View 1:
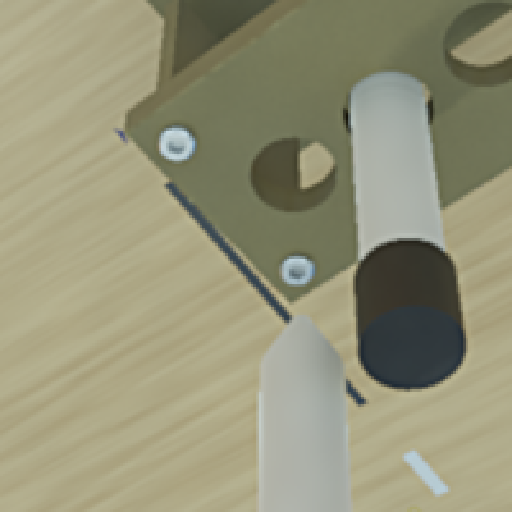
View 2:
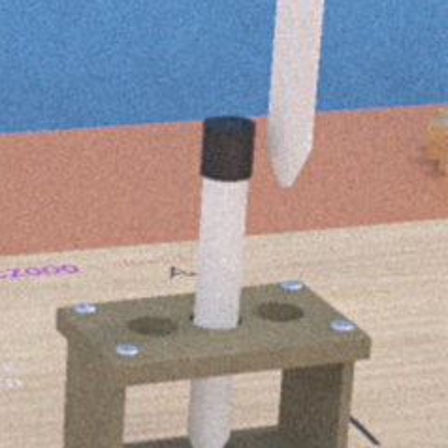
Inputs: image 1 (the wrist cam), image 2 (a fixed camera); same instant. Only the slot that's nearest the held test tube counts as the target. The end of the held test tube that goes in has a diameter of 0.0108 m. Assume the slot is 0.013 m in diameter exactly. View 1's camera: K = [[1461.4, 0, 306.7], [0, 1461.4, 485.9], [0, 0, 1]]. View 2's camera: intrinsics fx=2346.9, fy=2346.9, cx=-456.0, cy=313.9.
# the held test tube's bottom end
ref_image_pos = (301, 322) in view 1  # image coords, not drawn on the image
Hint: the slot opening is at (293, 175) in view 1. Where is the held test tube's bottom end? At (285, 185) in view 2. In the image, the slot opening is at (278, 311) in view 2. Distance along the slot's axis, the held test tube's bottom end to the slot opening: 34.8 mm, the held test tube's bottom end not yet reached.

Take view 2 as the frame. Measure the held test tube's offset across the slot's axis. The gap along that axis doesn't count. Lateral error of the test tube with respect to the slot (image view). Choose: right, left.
Left
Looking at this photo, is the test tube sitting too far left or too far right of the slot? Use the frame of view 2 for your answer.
It's sitting too far left.
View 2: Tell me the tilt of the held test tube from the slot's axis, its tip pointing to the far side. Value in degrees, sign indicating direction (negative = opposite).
0
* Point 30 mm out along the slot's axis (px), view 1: (295, 300)
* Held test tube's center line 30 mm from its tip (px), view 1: (304, 483)
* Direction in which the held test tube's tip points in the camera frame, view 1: [-0.01, -0.71, 0.71]
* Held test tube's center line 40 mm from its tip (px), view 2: (297, 32)
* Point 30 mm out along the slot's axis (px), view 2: (287, 203)
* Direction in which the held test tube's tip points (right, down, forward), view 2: [0.05, 0.92, 0.39]
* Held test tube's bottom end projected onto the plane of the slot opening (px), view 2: (275, 311)
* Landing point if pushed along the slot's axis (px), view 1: (298, 175)
